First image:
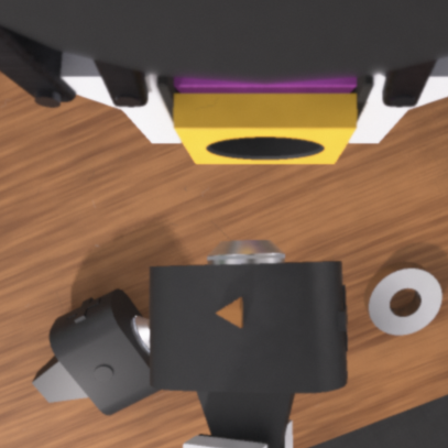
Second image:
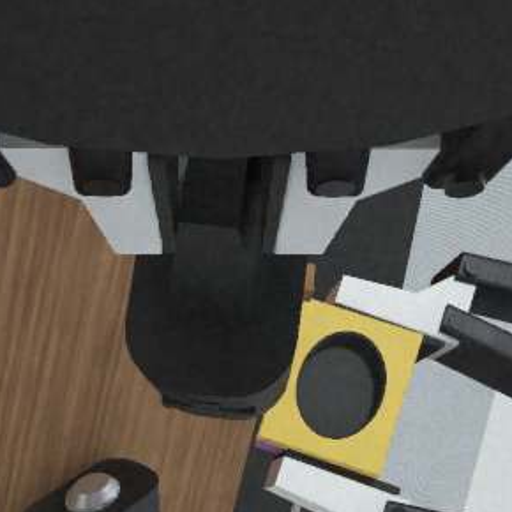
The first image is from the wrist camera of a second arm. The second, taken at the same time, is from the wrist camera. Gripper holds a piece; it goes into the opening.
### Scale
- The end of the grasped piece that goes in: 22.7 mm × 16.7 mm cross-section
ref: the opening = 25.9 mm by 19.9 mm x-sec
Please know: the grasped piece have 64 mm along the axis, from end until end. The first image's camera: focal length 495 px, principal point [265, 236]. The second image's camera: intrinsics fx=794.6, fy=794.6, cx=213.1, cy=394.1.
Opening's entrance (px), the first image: [265, 149]
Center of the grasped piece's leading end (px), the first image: [245, 240]
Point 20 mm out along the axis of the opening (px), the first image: [265, 235]
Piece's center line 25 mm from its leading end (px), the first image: [247, 328]
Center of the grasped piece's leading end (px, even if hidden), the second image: [232, 302]
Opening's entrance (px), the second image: [341, 384]
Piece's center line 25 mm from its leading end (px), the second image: [227, 266]
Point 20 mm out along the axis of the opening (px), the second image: [353, 366]
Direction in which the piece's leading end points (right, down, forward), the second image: [0.06, 0.16, 0.98]
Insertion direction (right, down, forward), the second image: [0.02, 0.18, 0.98]
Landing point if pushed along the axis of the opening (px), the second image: [232, 324]
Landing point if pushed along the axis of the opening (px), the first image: [245, 175]
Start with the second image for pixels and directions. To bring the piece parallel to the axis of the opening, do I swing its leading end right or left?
Left
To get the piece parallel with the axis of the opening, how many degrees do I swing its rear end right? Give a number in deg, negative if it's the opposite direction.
2
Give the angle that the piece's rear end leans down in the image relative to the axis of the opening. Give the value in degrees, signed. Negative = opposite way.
1
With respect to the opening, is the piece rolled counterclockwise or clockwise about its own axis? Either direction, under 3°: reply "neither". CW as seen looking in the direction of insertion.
Counterclockwise
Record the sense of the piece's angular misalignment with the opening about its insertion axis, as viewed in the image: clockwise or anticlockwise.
anticlockwise
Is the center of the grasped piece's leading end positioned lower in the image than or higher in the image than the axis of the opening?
Higher
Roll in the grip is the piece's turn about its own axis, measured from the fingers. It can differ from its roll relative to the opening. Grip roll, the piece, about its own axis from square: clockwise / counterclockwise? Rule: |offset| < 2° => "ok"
Clockwise
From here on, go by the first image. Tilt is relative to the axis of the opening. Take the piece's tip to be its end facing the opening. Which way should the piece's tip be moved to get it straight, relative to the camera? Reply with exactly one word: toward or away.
away
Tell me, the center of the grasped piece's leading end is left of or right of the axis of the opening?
Left
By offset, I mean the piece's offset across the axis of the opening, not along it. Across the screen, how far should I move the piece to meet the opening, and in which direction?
5.0 mm to the right
